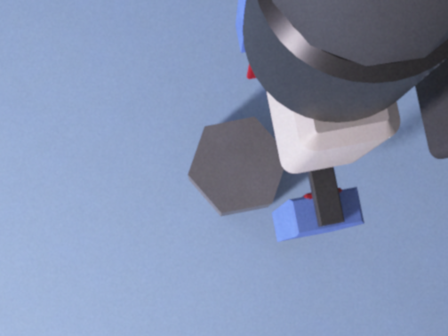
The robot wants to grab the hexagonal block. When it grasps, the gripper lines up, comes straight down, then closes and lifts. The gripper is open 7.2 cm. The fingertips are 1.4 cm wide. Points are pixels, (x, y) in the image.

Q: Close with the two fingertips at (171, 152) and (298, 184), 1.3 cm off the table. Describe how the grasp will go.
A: It's held firmly, and lifts cleanly.
